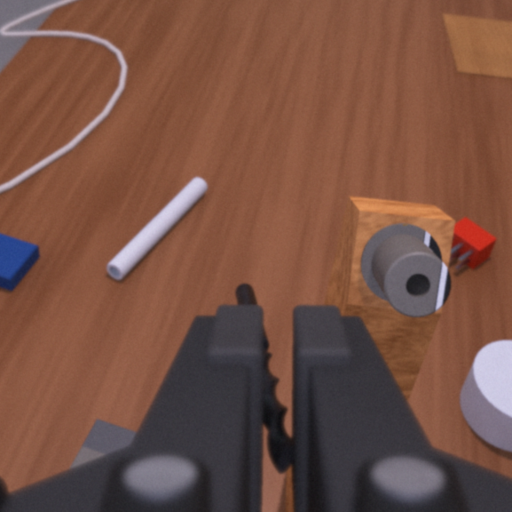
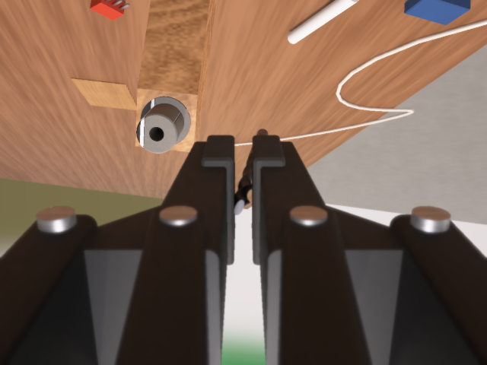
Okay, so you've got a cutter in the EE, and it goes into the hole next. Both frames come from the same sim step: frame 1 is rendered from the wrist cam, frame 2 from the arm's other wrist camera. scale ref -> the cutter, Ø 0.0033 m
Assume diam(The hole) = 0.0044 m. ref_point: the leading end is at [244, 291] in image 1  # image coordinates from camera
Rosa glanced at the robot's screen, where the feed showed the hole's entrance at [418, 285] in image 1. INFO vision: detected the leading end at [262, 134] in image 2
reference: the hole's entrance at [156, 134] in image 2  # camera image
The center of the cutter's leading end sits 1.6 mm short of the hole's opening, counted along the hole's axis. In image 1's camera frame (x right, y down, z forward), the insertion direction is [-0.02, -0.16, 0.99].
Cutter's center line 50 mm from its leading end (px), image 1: [277, 426]
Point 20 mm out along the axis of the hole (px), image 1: [445, 321]
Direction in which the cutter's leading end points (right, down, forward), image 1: [-0.11, -0.18, 0.98]
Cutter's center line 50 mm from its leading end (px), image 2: [243, 194]
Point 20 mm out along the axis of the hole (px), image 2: [142, 154]
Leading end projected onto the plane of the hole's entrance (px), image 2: [262, 132]
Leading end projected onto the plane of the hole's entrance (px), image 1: [244, 289]
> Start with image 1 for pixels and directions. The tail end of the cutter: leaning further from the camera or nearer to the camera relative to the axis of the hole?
Further
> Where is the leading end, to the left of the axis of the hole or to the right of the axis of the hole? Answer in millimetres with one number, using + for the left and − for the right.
29
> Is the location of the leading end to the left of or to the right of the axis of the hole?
Left
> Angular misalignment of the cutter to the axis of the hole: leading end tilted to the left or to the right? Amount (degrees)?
Left, 4°
